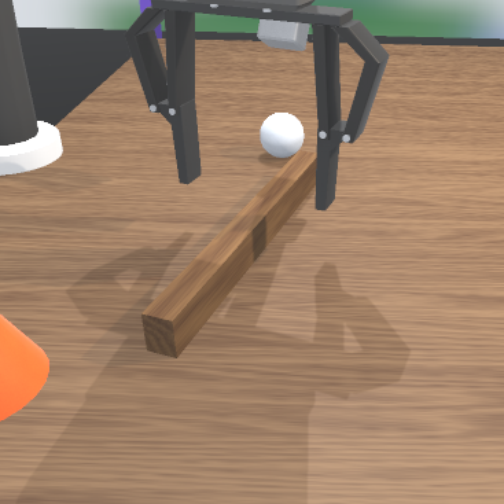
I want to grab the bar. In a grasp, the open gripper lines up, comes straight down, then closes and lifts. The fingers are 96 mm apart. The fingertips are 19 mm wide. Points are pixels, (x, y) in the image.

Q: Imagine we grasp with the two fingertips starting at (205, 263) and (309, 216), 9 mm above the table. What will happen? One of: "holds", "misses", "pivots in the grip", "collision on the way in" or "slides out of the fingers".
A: collision on the way in
